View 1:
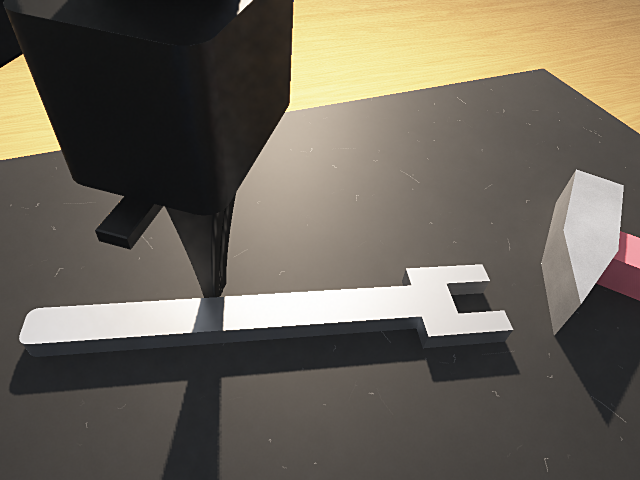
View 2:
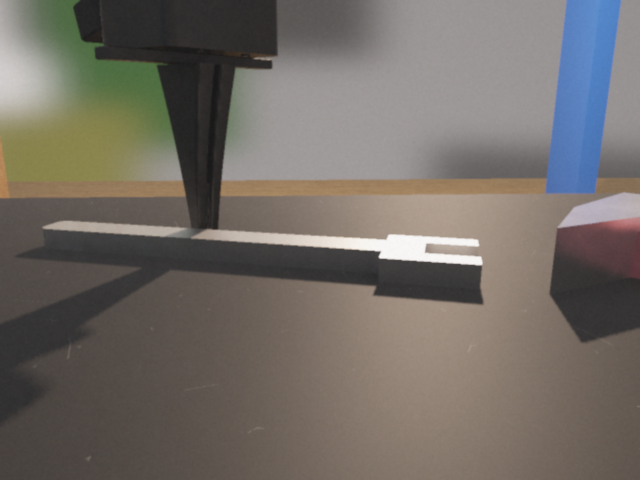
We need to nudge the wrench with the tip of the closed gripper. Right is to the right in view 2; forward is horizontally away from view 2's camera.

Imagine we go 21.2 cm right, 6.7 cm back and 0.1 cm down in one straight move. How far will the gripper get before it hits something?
About 1.0 cm
